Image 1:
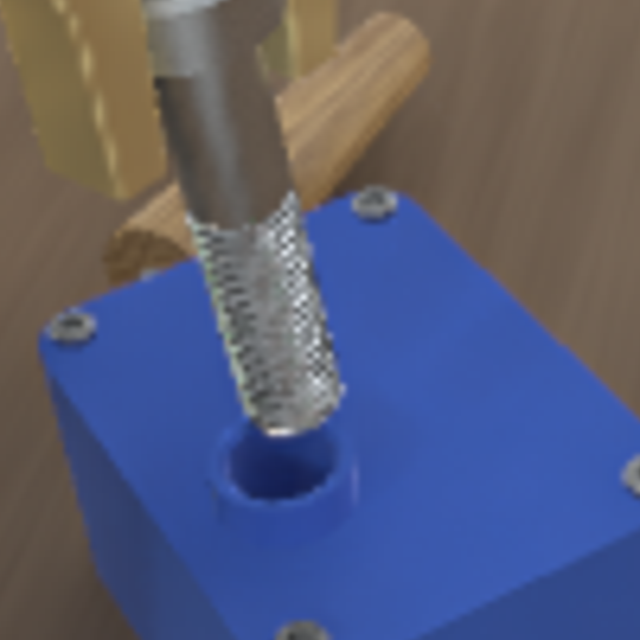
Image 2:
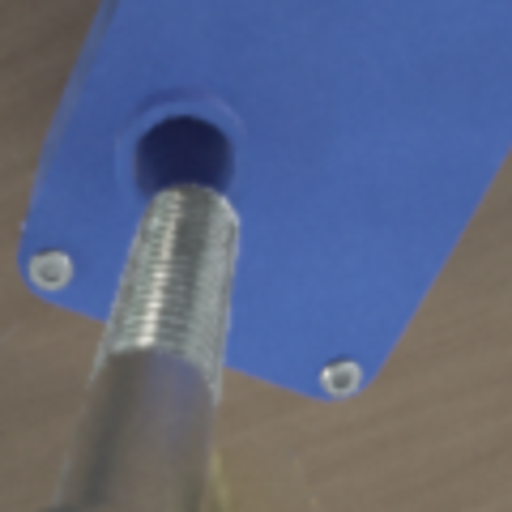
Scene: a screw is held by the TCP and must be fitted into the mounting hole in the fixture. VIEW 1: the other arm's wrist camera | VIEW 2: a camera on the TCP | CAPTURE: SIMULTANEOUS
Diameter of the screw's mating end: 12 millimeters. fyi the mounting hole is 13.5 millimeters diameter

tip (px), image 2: (189, 226)
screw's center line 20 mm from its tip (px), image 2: (170, 315)
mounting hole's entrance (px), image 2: (184, 167)
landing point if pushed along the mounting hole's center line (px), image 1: (303, 466)
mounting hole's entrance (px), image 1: (280, 456)
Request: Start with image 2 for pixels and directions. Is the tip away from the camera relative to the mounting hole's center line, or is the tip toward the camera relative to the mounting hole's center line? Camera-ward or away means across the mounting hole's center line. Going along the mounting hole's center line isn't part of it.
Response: away
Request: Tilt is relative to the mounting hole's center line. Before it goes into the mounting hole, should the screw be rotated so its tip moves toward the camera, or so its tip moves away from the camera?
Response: It should be rotated so its tip moves away from the camera.
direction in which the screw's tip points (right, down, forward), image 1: [0.15, 0.63, 0.76]
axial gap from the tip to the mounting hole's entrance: 11.2 mm
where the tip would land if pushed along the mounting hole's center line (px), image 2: (185, 192)
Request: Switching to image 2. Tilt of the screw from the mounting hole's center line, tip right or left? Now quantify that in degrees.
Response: 9° right
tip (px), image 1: (292, 397)
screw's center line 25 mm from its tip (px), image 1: (253, 250)
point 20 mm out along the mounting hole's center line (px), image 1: (259, 329)
